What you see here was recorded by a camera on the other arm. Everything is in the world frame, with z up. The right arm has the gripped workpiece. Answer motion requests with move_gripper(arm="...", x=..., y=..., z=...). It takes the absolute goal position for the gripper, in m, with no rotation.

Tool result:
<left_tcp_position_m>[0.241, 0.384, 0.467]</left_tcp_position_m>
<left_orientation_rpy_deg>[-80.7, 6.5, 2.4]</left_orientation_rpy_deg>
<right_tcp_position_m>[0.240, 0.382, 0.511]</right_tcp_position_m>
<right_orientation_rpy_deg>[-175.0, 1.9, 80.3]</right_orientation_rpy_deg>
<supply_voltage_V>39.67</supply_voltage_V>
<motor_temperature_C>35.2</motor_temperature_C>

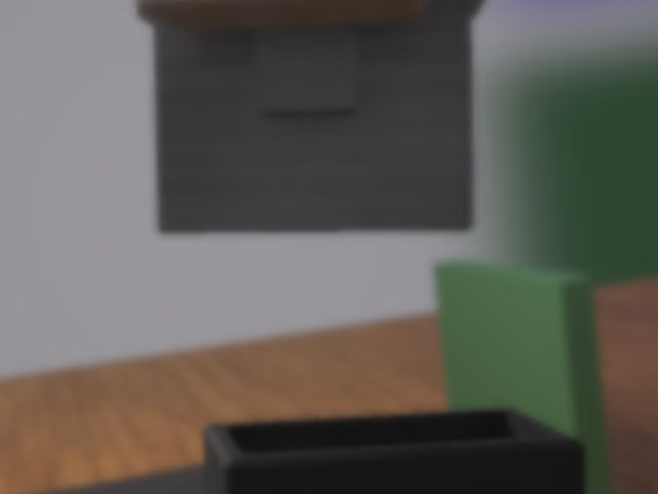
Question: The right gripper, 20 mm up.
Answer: move_gripper(arm="right", x=0.240, y=0.382, z=0.531)
